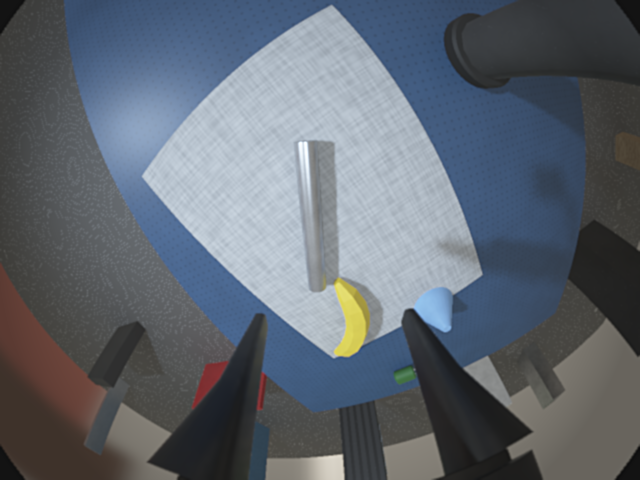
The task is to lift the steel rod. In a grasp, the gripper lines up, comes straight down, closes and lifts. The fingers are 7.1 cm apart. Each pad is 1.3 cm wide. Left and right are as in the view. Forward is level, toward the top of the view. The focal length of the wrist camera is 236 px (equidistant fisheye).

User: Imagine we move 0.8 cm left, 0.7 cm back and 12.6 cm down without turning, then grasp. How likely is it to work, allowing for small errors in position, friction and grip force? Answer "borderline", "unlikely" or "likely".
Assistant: unlikely

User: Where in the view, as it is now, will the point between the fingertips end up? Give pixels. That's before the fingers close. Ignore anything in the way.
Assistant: (316, 228)

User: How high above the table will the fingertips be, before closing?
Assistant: 2.6 cm
